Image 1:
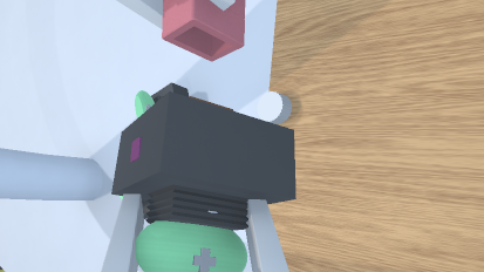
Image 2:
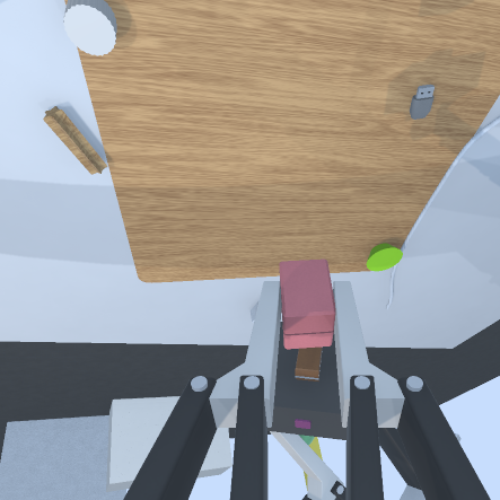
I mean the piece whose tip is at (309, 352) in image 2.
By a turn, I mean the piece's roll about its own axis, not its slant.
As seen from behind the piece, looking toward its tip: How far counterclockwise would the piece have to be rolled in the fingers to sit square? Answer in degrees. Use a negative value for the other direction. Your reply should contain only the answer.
28.9

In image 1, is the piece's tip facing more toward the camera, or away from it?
away
